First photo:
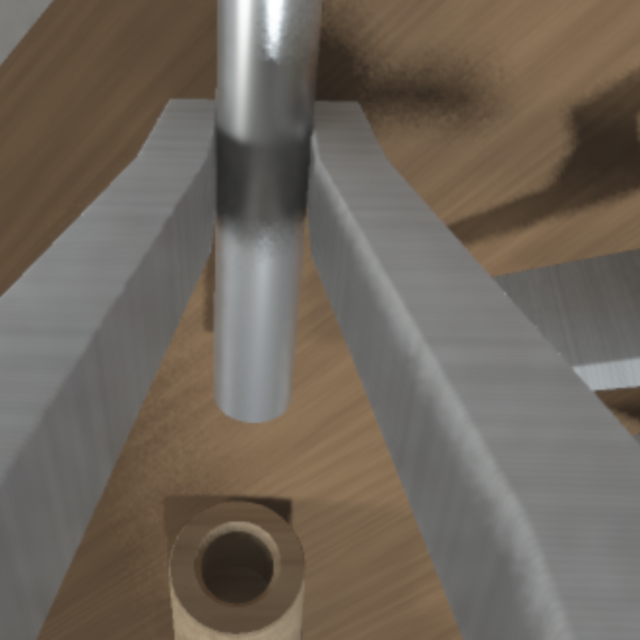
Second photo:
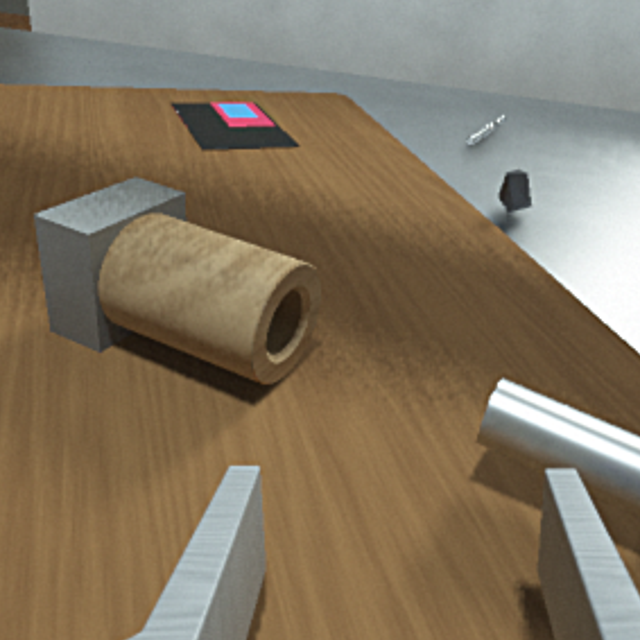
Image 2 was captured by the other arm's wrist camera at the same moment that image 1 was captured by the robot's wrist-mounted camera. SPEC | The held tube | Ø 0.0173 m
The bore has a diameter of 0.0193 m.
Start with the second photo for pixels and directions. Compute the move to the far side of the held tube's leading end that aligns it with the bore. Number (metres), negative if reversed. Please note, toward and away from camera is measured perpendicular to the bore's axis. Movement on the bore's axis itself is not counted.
+0.0026
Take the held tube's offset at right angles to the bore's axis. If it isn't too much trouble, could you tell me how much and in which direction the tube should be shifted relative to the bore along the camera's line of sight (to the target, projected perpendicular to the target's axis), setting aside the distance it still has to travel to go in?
2.6 mm away from the camera
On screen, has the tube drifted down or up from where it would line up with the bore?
Down
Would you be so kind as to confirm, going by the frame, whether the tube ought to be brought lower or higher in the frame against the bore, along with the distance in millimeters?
Higher, 2.7 mm
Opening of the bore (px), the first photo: [237, 561]
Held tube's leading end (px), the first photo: [253, 392]
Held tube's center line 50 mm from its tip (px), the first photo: [261, 189]
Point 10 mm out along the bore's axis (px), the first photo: [237, 538]
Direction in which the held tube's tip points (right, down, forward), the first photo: [-0.03, 0.90, 0.43]
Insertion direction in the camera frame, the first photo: [-0.01, 0.88, 0.48]
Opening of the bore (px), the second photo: [289, 324]
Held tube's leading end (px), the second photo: [490, 410]
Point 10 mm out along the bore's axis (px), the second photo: [320, 335]
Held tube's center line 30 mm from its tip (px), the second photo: [608, 463]
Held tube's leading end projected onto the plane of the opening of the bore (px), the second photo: [281, 331]
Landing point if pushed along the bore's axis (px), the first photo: [251, 560]
